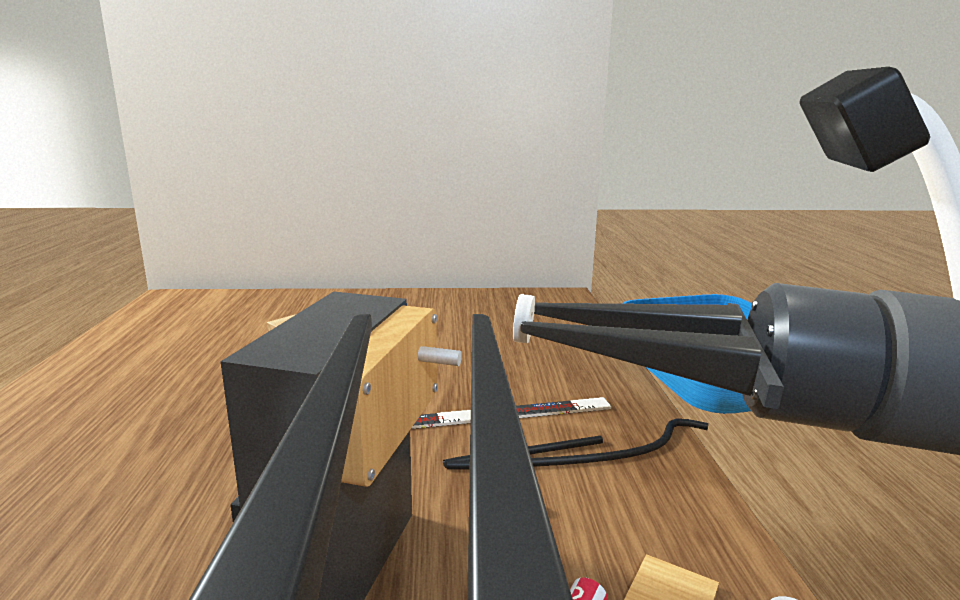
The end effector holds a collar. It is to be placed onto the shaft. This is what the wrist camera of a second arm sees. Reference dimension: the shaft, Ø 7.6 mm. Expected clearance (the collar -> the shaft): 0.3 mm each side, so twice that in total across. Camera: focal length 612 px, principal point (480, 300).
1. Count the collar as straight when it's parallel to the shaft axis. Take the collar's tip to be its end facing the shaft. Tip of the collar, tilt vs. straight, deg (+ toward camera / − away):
3°
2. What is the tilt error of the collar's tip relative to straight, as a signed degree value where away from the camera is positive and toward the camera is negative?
-3°
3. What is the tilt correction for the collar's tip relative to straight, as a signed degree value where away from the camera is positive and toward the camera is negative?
+3°
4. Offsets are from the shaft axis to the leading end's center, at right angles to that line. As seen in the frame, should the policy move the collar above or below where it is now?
Below
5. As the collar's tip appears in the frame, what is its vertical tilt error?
Tip tilted up
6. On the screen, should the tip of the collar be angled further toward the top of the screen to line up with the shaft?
No
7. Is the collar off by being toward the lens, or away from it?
Away from the lens, 12.3 mm.
